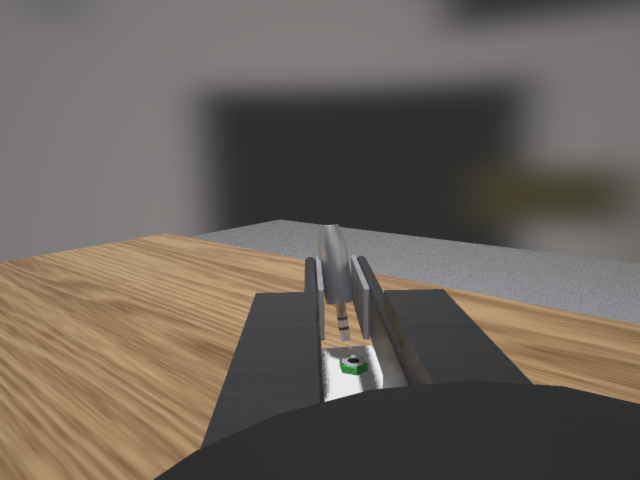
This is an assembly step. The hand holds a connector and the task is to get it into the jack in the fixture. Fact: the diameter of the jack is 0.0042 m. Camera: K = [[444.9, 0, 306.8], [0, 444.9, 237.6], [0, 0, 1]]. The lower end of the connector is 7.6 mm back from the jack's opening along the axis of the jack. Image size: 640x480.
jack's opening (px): (353, 360)
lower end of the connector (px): (345, 340)
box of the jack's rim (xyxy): [347, 357, 359, 363]
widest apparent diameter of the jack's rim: 12 px
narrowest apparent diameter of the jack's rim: 6 px
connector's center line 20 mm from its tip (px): (337, 284)
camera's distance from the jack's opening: 16.3 cm
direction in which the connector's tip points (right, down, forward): [0.15, 0.99, 0.05]
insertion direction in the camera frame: [0.02, 0.98, 0.20]
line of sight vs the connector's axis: 73.7°
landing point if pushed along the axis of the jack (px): (345, 360)
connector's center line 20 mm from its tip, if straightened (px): (345, 285)

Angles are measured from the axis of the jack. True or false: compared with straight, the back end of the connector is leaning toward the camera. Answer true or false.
false

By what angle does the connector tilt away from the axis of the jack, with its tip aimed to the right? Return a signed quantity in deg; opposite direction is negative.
7.9
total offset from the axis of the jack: 2.7 mm
